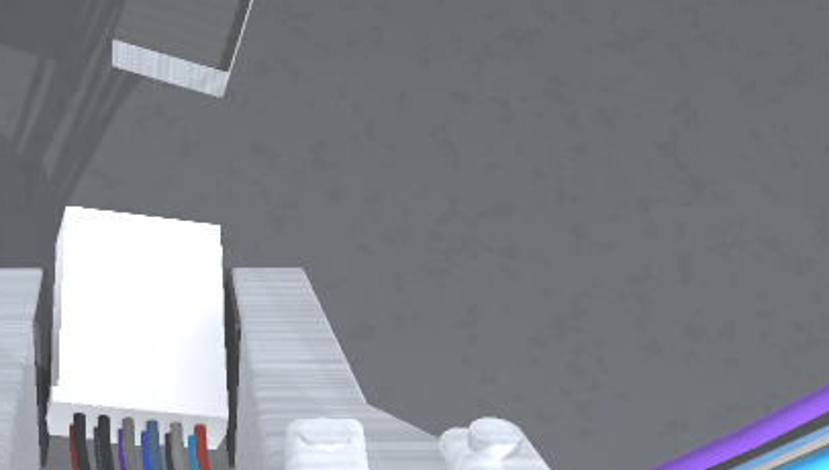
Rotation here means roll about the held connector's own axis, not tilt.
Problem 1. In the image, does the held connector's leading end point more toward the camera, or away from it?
away
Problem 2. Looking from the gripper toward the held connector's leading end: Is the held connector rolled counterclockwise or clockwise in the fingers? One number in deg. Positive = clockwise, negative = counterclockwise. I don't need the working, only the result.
12
